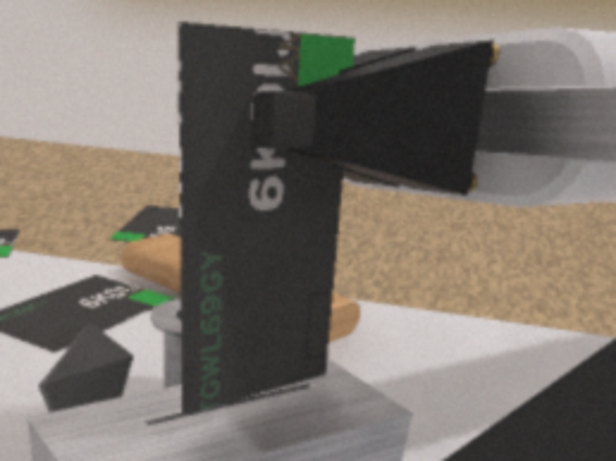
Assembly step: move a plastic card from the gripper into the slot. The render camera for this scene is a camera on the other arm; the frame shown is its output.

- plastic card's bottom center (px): (259, 393)
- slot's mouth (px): (233, 402)
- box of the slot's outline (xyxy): [150, 384, 310, 423]
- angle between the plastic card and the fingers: 90 degrees
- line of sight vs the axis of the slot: 62 degrees
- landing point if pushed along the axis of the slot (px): (257, 405)
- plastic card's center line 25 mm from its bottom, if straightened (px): (266, 307)
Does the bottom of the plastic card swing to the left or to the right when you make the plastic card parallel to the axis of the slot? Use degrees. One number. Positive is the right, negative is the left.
-2
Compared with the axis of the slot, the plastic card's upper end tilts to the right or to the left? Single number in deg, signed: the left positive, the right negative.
2
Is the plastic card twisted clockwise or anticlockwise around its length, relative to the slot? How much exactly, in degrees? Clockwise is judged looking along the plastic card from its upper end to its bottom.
anticlockwise, 9 degrees
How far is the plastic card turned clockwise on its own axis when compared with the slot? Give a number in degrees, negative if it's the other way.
-9
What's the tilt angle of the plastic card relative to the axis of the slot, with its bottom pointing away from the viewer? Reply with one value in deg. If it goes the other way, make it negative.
-8
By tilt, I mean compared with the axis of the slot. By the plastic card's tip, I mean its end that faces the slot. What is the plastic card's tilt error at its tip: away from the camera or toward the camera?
The tip is off by 8° toward the camera.
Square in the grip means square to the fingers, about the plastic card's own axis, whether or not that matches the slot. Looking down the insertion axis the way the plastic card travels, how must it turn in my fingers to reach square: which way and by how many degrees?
Clockwise, 9 degrees
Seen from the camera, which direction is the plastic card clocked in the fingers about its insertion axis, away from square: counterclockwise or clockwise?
counterclockwise
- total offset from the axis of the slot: 7.0 mm
